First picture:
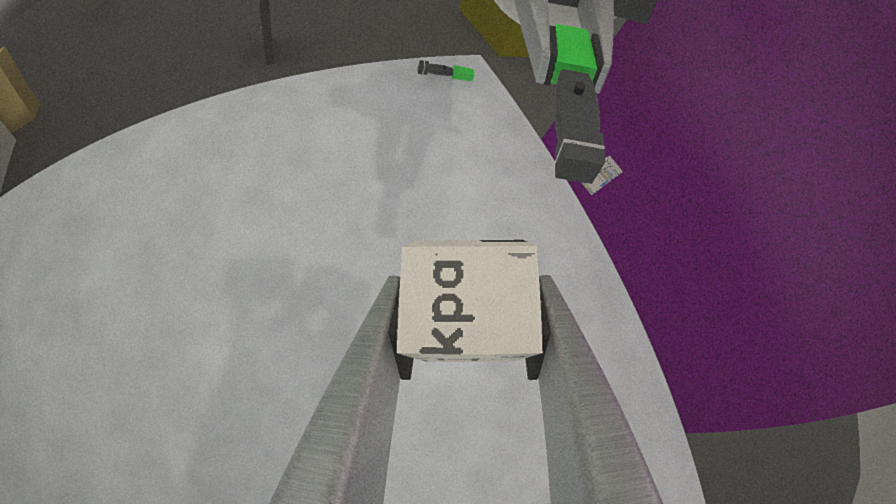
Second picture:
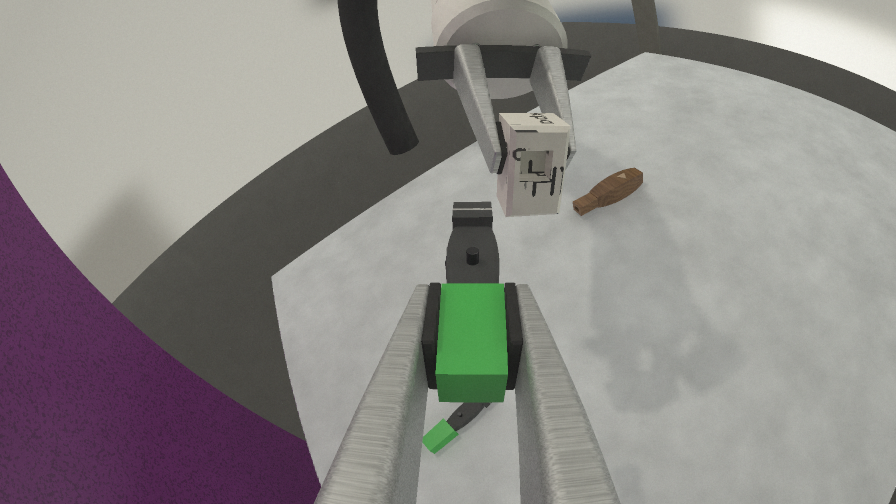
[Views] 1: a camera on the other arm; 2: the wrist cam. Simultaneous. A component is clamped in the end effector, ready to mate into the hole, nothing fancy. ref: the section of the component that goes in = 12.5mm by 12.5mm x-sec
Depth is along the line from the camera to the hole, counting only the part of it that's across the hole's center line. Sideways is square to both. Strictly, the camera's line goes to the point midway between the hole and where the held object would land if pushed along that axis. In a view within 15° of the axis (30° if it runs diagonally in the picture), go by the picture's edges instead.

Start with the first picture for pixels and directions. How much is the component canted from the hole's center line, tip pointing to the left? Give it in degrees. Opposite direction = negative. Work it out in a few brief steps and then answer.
Tip at (579,171)
50 mm back along its center line: (572,61)
If it were straight, that would be at (553,63)
The difference has a component of 18.7 px to the right
At about 2.58 px/mm, that's 18.7 / 2.58 = 7.2 mm
Its rear end leans asin(7.2 / 50) = 8° that way, so its tip points to the left
Answer: +8
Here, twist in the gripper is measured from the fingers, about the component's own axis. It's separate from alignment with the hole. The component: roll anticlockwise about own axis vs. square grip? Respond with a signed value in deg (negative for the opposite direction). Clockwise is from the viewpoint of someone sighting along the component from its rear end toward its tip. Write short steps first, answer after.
Across its tip, its midline runs from (560,168) to (597,174)
Square in the fingers, that would run from (560,168) to (597,174)
So it's rolled about 0°
Answer: 0
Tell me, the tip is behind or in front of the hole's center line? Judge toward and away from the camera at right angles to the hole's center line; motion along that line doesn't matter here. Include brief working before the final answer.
The first picture: tip at (579,171), hole at (476,263)
The second picture: tip at (472,217), hole at (536,166)
Let g be the gap along the axis, d the offset away from the first picture's camera, and s the offset to the right in the first picture
s ≈ 30.0 mm
In the first picture it looks 26.7 mm out along the axis: 0.95 g - 0.3 d + 0.06 s = 26.7
In the second picture it looks -27.6 mm across the axis (right is positive): -0.77 d - 0.64 s = -27.6
Solving: g = 29.7 mm, d = 10.9 mm
Answer: Behind
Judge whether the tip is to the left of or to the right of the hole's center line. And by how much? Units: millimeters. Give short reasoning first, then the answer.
Tip at (579,171), hole at (476,263)
Gap along the axis ≈ 29.8 mm
Pushed straight in, it lands at (594,267)
Its miss has a component of 118.3 px to the right
Scale that way ≈ 3.94 px/mm
Offset = 118.3 / 3.94 = 30.0 mm
Answer: Right, 30.0 mm
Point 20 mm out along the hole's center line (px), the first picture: (474,191)
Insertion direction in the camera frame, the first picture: [-0.02, 0.94, -0.34]
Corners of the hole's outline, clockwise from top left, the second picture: (521,151), (553,150), (550,180), (519,182)
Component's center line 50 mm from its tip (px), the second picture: (472,326)
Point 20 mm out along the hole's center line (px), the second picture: (552,187)
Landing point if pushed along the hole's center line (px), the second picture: (462,179)
